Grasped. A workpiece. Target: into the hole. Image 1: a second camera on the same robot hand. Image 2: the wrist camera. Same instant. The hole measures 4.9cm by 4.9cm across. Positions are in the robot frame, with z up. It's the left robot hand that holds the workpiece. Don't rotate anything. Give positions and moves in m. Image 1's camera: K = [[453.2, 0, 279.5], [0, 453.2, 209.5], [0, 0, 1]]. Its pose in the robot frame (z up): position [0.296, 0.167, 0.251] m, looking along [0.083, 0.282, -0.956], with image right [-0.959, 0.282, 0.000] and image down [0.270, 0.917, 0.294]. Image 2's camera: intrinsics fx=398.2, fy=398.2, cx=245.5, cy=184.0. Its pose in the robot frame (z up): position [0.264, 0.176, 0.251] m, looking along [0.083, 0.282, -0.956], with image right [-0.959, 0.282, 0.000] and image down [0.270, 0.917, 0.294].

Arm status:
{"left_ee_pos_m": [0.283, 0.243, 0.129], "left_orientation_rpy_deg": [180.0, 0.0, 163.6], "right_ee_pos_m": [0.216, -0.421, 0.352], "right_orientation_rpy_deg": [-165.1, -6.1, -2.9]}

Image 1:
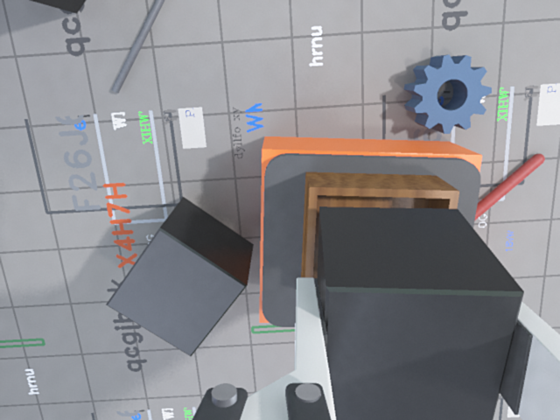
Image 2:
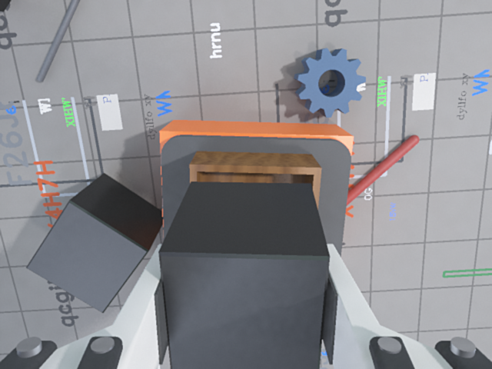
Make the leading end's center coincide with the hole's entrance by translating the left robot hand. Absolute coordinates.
[0.282, 0.246, 0.116]

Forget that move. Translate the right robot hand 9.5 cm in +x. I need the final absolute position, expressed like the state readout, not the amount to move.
[0.311, -0.421, 0.352]

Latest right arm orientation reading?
[-165.1, -6.1, -2.9]
